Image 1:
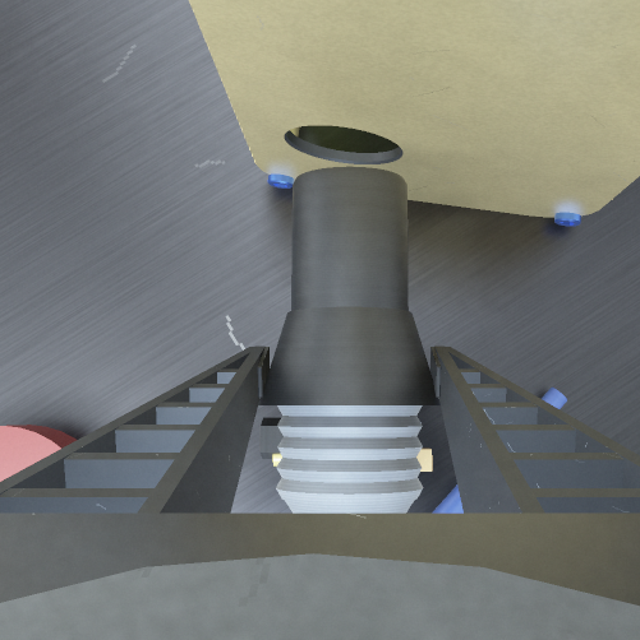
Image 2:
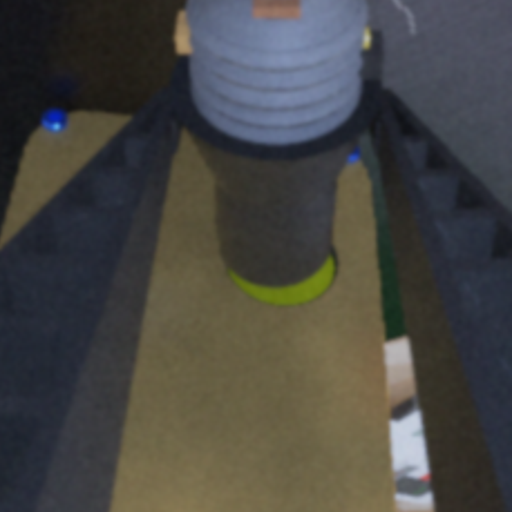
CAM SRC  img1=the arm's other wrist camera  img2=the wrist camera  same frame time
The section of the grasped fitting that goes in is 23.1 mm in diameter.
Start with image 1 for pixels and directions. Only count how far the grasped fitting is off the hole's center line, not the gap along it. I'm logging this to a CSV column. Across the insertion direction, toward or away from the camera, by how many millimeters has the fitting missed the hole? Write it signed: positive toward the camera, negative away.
2.4

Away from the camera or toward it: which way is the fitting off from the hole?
toward

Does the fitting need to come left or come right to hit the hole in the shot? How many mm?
Left, 2.3 mm

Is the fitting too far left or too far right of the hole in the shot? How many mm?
Right, 2.3 mm

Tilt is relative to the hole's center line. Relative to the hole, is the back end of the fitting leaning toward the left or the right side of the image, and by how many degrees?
Toward the right side, 8 degrees

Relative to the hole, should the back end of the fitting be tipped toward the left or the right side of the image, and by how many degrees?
Toward the left side, 8 degrees

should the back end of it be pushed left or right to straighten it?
left
